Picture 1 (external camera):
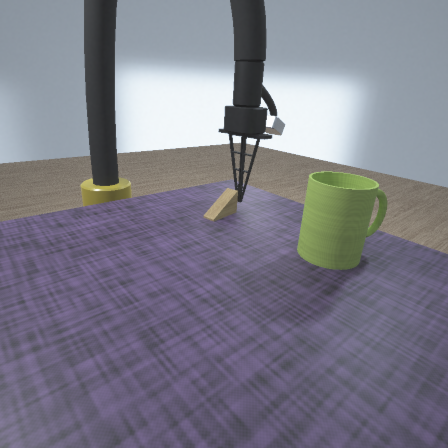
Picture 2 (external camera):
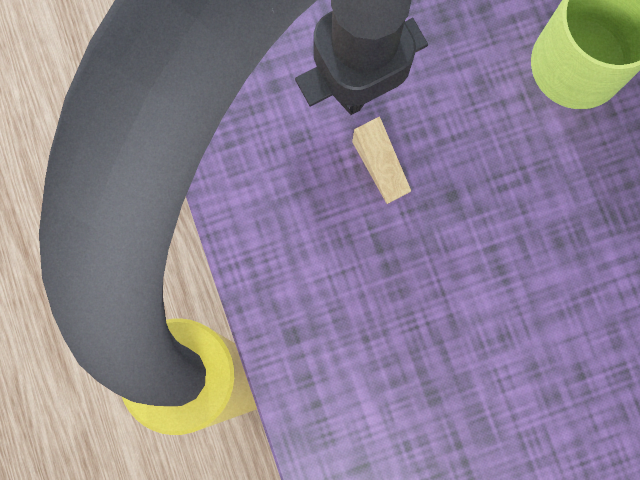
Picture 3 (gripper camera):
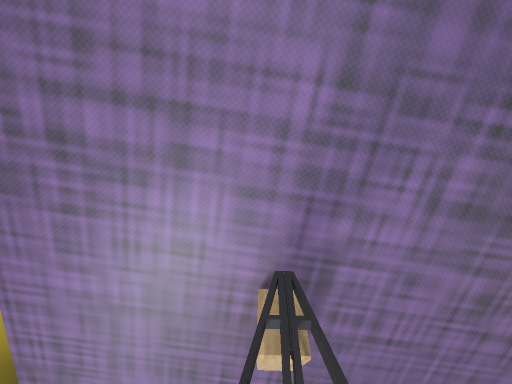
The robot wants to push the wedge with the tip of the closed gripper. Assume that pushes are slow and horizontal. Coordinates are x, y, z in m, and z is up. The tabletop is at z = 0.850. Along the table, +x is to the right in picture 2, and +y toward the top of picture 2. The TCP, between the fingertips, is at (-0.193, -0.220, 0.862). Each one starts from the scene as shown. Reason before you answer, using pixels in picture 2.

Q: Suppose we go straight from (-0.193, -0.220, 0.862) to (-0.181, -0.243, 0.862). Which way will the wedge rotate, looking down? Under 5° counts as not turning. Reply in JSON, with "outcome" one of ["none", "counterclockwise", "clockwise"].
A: Center of mass: (377, 153)
Path: (354, 110) to (369, 137)
Looking along the push, its line passes 0.001 m left of the center of mass.
That leaves almost no lever to turn it.
Answer: {"outcome": "none"}

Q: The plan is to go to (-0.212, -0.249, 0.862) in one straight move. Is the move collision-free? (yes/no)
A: Path of the gripper's tip: (354, 110) to (331, 144)
Height above the table: 0.012 m to 0.012 m
Nothing is in the way.
Answer: yes

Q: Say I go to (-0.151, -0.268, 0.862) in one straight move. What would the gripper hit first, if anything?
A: Path of the gripper's tip: (354, 110) to (406, 167)
Height above the table: 0.012 m to 0.012 m
After 0.018 m, a finger hits the wedge at (369, 121).
Answer: The wedge

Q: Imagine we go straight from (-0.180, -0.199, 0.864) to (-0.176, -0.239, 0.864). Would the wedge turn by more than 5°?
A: Center of mass: (377, 153)
Path: (369, 84) to (375, 131)
The line of the push goes through the center of mass.
That leaves almost no lever to turn it.
Answer: No

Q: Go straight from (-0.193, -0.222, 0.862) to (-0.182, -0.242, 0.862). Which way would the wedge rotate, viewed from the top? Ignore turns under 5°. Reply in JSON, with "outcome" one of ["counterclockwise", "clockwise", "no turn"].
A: Center of mass: (377, 153)
Path: (354, 112) to (367, 137)
The line of the push goes through the center of mass.
That leaves almost no lever to turn it.
Answer: {"outcome": "no turn"}
